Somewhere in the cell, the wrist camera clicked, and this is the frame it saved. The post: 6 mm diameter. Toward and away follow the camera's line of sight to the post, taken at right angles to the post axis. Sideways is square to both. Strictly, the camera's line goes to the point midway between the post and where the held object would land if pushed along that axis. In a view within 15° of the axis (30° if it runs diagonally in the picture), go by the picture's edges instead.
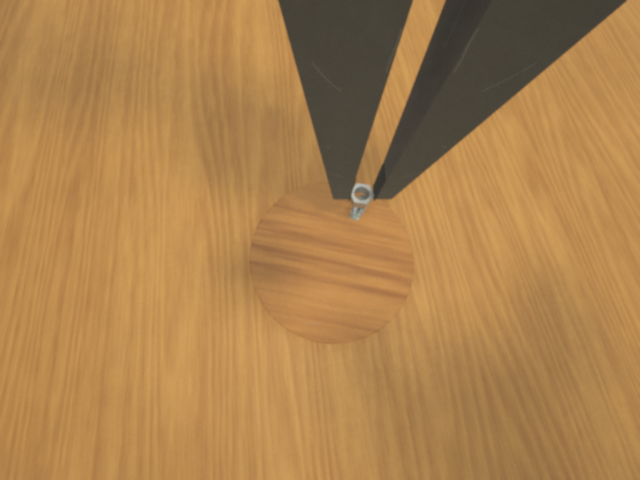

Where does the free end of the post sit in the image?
[363, 200]
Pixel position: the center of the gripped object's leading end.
[359, 199]
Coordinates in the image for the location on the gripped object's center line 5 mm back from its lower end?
[361, 193]
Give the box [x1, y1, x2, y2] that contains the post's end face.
[357, 194, 369, 206]
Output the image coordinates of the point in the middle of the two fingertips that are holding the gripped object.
[361, 194]
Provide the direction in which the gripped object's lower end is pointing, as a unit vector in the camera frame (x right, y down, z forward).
[0.00, 0.31, 0.95]
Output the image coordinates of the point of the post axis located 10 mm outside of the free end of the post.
[368, 190]
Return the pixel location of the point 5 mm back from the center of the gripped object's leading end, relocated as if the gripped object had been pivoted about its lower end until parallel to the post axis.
[362, 194]
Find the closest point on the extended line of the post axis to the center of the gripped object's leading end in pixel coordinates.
[363, 199]
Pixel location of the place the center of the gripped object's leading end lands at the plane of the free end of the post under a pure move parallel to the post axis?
[359, 200]
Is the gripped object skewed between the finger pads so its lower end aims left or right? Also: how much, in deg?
0°
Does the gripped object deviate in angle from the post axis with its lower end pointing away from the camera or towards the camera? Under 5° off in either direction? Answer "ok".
ok
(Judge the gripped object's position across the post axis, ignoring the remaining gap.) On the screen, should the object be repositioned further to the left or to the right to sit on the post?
It should be repositioned further to the right.
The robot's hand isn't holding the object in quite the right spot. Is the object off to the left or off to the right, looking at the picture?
It's off to the left.
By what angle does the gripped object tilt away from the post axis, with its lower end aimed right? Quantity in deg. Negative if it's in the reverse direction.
+4
